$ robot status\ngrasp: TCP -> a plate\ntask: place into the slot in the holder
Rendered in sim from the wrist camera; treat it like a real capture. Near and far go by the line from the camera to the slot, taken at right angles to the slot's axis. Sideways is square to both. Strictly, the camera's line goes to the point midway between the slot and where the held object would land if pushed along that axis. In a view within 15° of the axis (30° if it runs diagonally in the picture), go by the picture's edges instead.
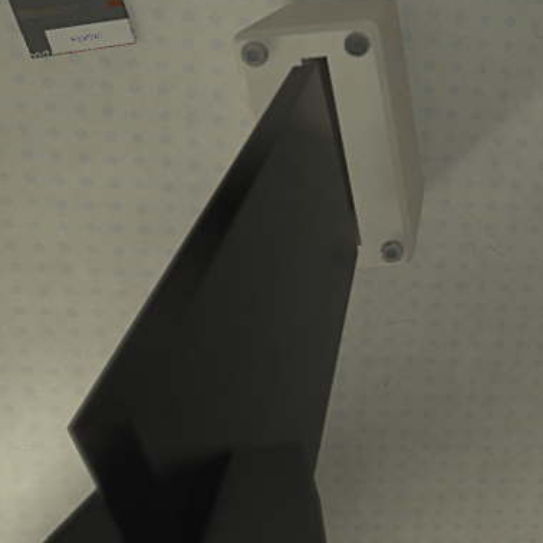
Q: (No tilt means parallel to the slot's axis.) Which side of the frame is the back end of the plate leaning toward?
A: Right
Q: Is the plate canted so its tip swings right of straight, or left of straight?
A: Left
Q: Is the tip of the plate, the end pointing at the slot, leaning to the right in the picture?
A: No
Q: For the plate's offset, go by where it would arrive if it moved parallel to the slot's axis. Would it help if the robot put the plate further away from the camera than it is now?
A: Yes
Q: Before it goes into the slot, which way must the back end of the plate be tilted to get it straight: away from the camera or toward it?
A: The back end must be tilted 3.9° toward the camera.
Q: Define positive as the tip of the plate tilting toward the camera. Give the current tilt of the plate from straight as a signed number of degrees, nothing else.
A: 3.9
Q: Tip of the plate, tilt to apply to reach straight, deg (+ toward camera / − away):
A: -3.9°
